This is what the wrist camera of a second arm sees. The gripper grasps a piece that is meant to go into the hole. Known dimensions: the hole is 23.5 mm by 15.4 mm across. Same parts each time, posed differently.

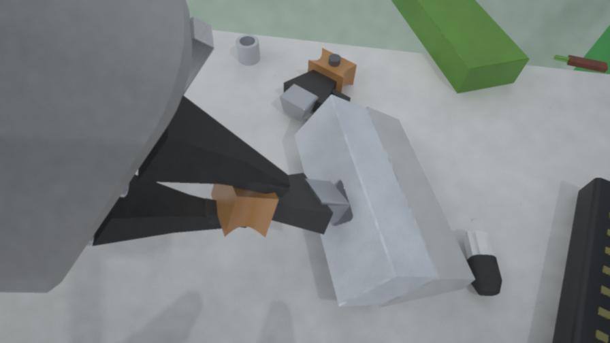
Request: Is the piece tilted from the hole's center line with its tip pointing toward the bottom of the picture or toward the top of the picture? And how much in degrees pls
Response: Up, 5°
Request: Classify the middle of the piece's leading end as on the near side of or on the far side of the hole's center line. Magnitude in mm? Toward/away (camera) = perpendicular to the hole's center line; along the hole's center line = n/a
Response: Near side, 2.1 mm
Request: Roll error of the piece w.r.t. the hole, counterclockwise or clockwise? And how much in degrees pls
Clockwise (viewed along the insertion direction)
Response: Counterclockwise, 24°
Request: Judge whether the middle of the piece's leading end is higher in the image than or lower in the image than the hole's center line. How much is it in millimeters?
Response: Higher, 0.8 mm
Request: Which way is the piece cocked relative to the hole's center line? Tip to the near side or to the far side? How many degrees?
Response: Near side, 7°
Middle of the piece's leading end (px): (335, 203)

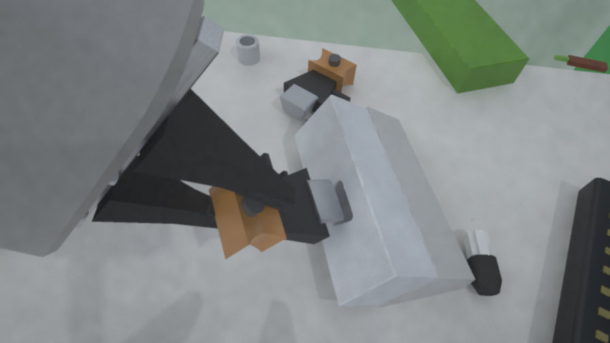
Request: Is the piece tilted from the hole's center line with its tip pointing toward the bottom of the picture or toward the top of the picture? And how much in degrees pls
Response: Up, 12°
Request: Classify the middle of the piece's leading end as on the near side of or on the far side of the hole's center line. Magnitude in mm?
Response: Far side, 0.5 mm
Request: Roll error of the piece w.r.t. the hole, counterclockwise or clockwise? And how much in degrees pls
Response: Clockwise, 8°
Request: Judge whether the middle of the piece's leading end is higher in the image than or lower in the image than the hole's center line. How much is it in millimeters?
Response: Higher, 0.2 mm
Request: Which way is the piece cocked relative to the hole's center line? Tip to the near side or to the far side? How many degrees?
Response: Far side, 5°
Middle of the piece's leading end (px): (329, 203)
